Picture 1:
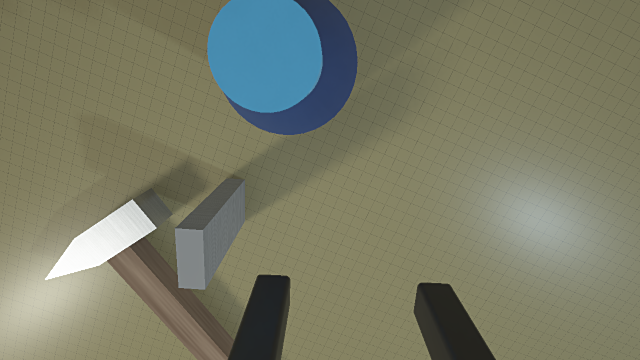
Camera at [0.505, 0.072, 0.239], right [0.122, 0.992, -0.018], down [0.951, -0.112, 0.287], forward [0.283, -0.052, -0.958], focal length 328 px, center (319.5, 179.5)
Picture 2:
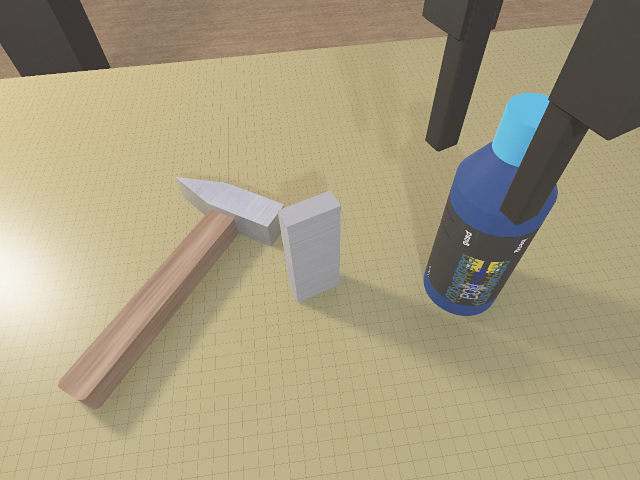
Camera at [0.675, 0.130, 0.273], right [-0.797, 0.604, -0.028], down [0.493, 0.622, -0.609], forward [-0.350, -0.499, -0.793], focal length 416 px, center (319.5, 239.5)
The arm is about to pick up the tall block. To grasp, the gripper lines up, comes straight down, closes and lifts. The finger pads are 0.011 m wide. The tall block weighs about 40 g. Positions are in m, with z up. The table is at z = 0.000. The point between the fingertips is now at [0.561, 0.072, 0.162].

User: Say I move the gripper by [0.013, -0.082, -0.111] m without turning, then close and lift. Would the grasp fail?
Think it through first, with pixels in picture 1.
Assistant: Open fingertips: [181, 211] and [236, 214]
Their height above the table: 0.052 m
Way in: clear.
The fingers overlap it by 0.038 m from their tips.
Width at the pads: 0.014 m
Once gripped, the pads press on it head-on.
Weight: about 40 g
Center of mass: [217, 224], 0.010 m horizontally from the middle of where it's gripped
The pads can hold that.
Answer: No

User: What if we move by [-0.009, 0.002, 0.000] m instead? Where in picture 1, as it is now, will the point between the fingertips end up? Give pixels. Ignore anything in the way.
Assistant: [355, 263]
